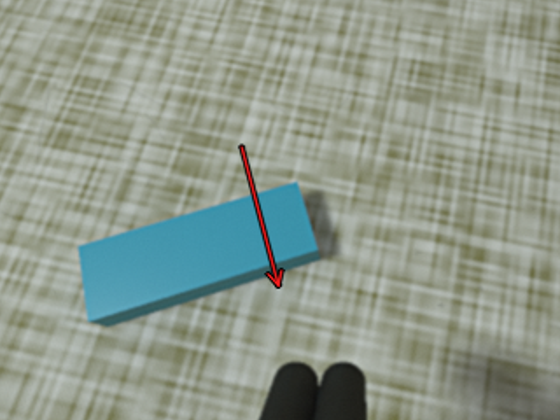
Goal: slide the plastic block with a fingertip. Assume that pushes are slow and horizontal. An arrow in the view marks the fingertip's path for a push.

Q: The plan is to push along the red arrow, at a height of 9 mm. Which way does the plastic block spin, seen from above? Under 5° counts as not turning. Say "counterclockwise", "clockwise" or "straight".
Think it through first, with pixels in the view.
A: The push goes from [241, 146] to [278, 285].
In the view, it goes mostly down.
The center of mass is at [203, 253].
The push's line passes right of the center of mass.
Pushing down, right of the center of mass, turns it clockwise.
Answer: clockwise
